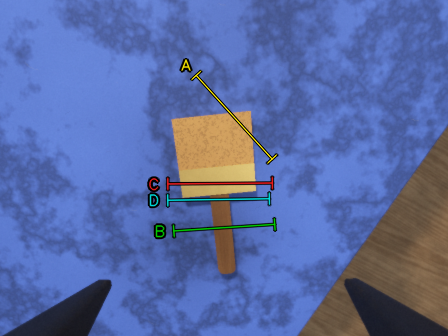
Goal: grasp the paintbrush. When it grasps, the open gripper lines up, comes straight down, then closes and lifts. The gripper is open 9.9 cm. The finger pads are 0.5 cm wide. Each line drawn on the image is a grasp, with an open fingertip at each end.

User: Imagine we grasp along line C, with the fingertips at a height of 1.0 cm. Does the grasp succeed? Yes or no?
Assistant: Yes
